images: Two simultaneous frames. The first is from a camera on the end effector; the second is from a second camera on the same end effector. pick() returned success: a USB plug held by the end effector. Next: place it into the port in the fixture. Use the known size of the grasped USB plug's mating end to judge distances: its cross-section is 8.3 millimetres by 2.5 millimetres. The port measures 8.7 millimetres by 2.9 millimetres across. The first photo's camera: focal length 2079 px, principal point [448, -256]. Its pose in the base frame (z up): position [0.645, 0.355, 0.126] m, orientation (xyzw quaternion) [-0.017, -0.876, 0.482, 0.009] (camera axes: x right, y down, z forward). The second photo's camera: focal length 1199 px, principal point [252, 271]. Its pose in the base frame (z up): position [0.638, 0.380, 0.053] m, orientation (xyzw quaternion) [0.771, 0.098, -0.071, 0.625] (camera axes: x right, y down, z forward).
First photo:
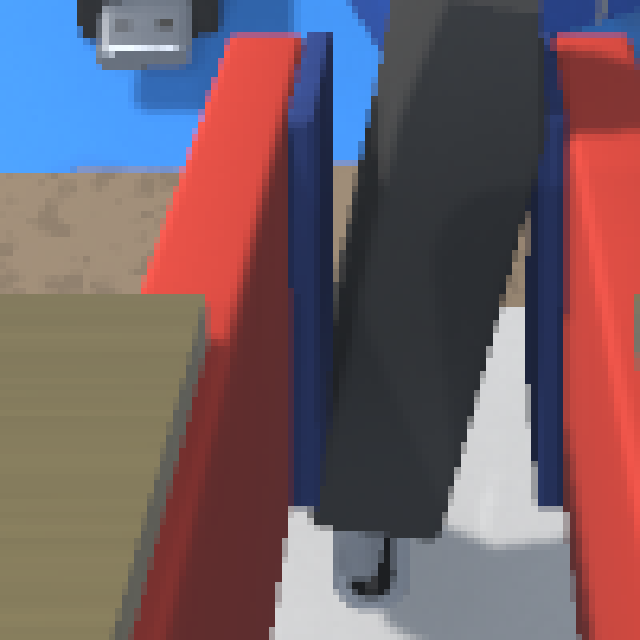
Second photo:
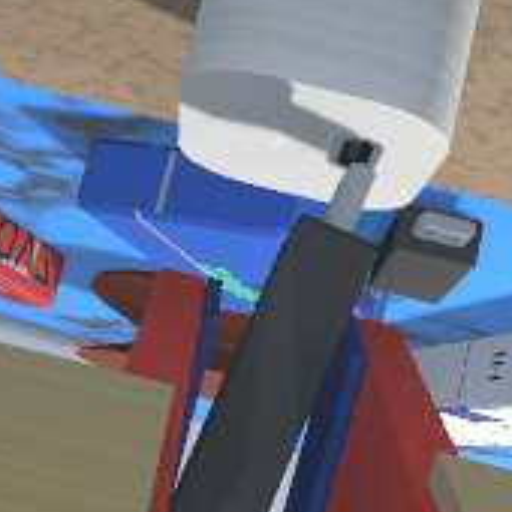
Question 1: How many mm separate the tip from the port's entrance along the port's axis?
2.2 mm
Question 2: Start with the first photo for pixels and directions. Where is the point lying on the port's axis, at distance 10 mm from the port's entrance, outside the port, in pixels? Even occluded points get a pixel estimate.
[367, 427]
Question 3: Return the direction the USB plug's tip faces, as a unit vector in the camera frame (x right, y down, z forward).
[-0.17, 0.84, 0.52]
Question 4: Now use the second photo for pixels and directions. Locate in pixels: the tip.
[358, 175]
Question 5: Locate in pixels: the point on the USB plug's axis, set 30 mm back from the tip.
[229, 477]
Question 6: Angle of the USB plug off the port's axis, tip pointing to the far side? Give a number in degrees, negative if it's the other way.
1
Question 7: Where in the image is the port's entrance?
[354, 154]
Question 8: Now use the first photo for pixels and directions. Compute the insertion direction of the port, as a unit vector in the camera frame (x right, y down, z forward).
[0.00, 0.84, 0.54]
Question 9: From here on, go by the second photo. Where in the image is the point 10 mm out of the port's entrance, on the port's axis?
[331, 255]
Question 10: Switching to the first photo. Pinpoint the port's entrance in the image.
[371, 536]
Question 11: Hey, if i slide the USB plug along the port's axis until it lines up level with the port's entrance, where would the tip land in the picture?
[359, 546]
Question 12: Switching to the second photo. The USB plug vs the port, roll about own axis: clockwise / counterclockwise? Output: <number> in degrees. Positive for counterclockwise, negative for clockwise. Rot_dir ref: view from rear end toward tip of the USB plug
-2
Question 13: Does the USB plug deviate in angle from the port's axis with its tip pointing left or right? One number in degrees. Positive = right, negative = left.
10
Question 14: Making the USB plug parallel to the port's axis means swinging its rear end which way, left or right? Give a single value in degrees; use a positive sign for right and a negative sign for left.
10
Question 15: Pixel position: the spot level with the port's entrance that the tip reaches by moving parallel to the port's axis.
[363, 153]
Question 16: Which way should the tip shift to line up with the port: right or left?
Left
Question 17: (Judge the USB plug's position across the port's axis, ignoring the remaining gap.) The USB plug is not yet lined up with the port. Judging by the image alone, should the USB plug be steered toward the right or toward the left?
Toward the left
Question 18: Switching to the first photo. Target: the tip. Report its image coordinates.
[358, 523]
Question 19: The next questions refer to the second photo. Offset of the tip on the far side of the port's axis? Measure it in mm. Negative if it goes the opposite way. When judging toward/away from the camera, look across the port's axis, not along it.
-0.6
